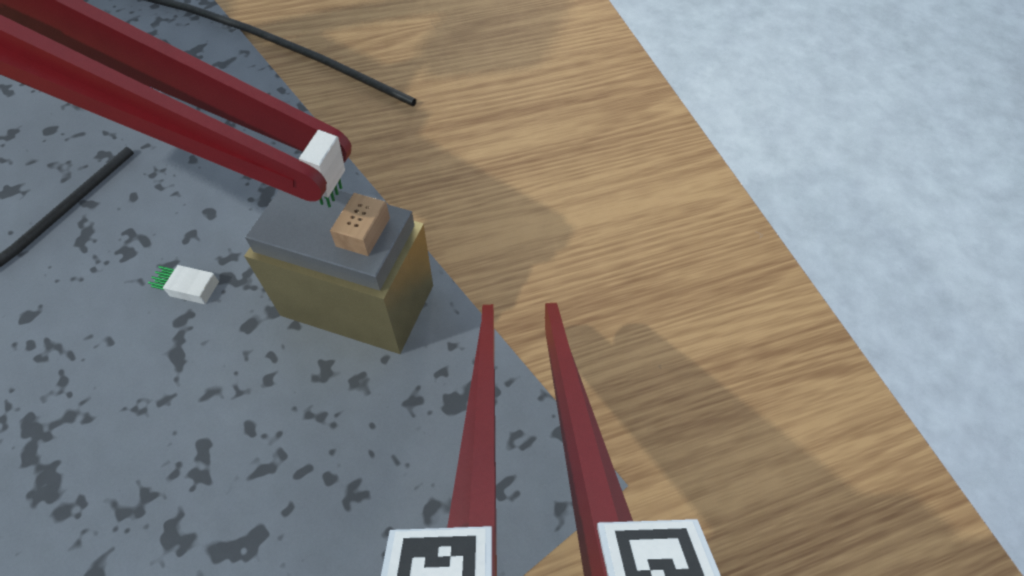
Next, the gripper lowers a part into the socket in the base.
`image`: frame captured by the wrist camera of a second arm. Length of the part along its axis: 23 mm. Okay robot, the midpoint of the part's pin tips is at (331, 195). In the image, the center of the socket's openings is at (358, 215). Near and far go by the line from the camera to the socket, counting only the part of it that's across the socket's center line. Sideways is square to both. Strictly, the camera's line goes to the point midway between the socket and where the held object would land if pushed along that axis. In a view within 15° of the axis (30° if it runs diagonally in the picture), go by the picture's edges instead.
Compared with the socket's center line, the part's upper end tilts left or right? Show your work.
Tip at (331, 195)
20 mm back along its center line: (320, 154)
If it were straight, that would be at (315, 148)
The difference has a component of 3.4 px right
At about 3.62 px/mm, that's 3.4 / 3.62 = 0.9 mm
Its upper end leans asin(0.9 / 20) = 3° that way, so its tip points left
So: right
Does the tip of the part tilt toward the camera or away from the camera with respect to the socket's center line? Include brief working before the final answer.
Tip at (331, 195)
20 mm back along its center line: (320, 154)
If it were straight, that would be at (315, 148)
The difference has a component of 6.3 px toward the camera
At about 2.51 px/mm, that's 6.3 / 2.51 = 2.5 mm
Its upper end leans asin(2.5 / 20) = 7° that way, so its tip points away from the camera
So: away
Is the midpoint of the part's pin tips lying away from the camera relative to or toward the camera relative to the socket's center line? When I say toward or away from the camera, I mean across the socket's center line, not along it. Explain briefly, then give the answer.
Tip at (331, 195), socket at (358, 215)
Gap along the axis ≈ 3.2 mm
Pushed straight in, it lands at (333, 202)
Its miss has a component of 18.7 px away from the camera
Scale that way ≈ 2.41 px/mm
Offset = 18.7 / 2.41 = 7.8 mm
So: away
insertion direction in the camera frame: [-0.03, 0.53, 0.85]
